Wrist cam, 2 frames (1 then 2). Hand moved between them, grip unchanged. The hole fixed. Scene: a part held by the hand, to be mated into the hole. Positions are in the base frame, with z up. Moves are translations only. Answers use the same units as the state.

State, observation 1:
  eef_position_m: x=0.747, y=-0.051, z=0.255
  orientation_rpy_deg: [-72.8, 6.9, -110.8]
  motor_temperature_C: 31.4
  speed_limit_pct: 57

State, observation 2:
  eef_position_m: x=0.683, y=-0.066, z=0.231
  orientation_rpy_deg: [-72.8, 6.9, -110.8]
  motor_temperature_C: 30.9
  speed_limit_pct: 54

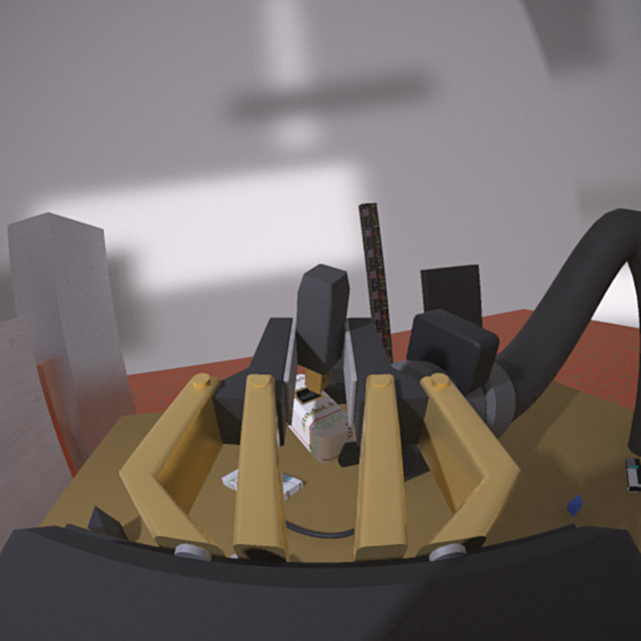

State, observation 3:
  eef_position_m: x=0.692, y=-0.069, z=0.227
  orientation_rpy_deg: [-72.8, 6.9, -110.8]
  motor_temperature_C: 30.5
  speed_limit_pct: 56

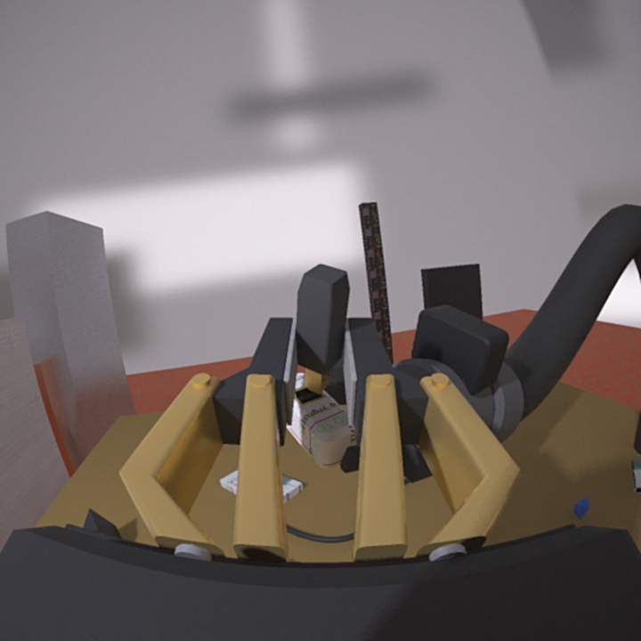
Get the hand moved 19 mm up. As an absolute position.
x=0.692, y=-0.069, z=0.246
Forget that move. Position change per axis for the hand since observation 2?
x=0.009, y=-0.003, z=-0.004
